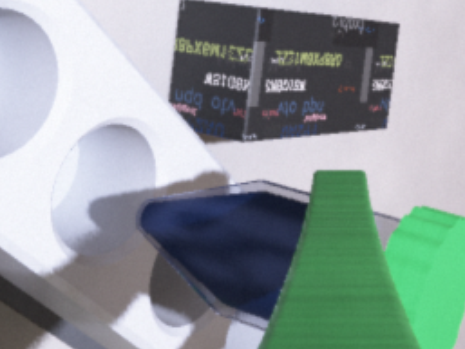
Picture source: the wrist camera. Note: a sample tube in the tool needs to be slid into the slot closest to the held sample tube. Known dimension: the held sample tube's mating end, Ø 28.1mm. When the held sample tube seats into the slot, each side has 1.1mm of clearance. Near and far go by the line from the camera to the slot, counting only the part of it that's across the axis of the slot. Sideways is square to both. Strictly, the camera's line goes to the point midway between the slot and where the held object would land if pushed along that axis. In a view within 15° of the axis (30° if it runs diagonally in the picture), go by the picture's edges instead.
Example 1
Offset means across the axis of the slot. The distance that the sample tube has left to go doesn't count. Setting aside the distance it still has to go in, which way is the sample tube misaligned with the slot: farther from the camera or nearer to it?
Nearer

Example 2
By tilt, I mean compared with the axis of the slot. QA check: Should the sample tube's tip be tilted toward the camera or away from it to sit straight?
The tip should be tilted 9° away from the camera.

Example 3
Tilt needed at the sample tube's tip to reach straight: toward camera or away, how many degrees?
Away, 9°

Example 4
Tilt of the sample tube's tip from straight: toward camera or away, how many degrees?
Toward, 9°

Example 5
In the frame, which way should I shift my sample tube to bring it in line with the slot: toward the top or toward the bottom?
top

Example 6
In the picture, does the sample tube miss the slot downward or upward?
It misses downward in the picture.

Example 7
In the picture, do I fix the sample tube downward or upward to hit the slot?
Fix it upward in the picture.
